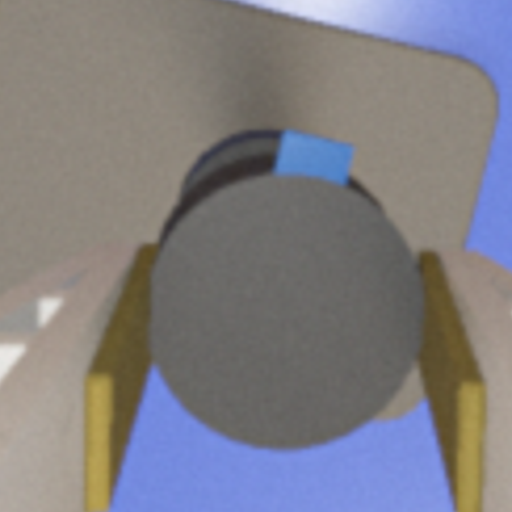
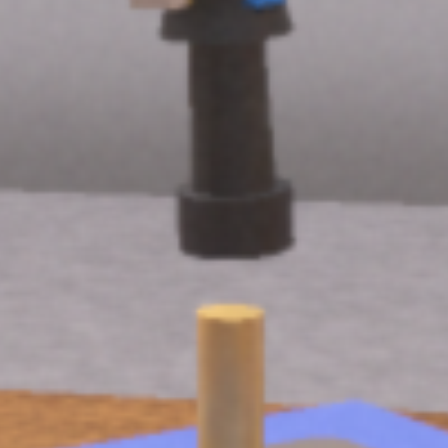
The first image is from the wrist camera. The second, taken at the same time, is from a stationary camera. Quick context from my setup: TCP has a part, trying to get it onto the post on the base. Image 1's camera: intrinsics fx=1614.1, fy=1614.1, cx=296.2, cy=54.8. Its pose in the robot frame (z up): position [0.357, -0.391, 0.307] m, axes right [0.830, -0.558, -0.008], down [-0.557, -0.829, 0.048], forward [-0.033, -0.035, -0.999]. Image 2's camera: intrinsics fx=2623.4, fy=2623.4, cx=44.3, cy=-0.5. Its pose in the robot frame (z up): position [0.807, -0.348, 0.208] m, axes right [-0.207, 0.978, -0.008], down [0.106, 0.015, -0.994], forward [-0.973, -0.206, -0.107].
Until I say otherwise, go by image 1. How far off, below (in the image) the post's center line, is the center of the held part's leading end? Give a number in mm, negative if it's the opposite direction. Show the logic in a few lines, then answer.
Leading end at [263, 215], post at [261, 217]
Gap along the axis ≈ 12.6 mm
Pushed straight on, it lands at [266, 201]
Its miss has a component of 16.4 px toward the top of the picture
Scale that way ≈ 7.65 px/mm
Offset = 16.4 / 7.65 = 2.1 mm
Answer: -2.1

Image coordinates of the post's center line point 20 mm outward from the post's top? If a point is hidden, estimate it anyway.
[256, 242]

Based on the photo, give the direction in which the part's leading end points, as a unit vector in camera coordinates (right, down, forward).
[-0.06, -0.06, 1.00]

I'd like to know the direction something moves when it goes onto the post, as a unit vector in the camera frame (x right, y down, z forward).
[0.01, -0.05, 1.00]

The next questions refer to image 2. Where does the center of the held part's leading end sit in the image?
[236, 246]

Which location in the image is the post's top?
[230, 312]

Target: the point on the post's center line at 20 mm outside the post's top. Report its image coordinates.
[230, 205]

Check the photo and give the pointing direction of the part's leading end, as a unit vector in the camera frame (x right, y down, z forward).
[0.06, 0.99, 0.15]

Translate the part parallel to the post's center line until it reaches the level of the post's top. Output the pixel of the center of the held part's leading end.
[236, 314]
